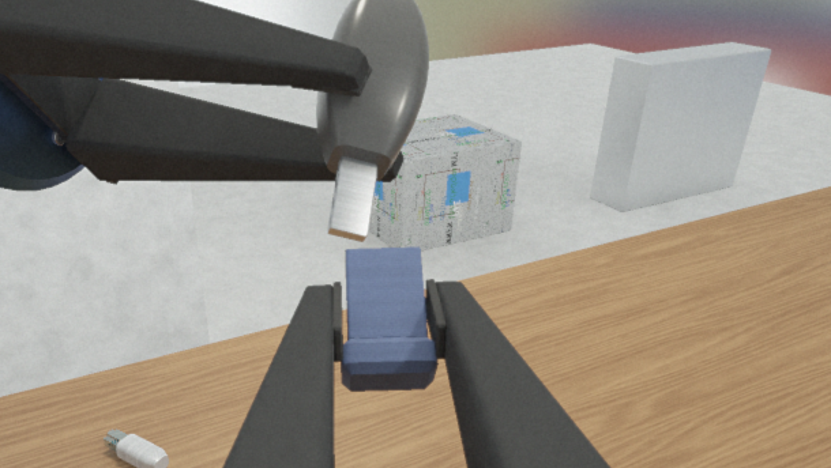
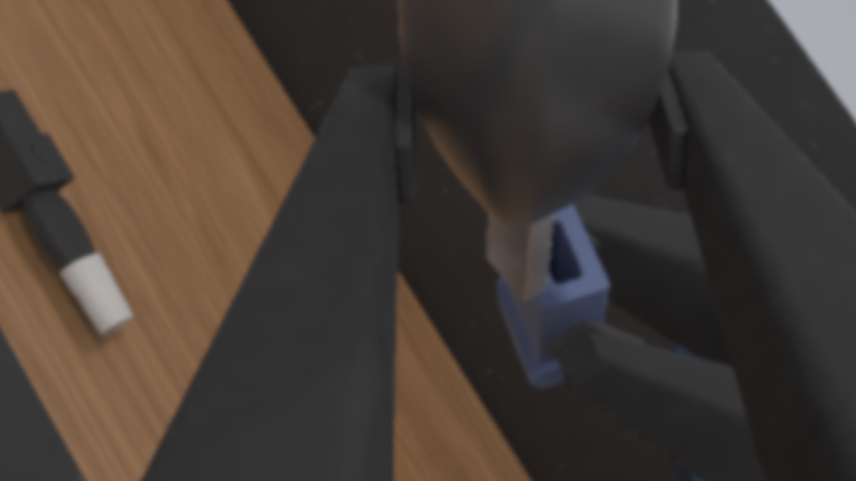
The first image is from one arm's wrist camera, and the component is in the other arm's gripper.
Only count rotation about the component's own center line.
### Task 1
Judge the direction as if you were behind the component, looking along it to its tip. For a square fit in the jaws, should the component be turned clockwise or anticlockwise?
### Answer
clockwise
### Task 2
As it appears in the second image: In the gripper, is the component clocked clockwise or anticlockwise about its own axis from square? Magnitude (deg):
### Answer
31° anticlockwise
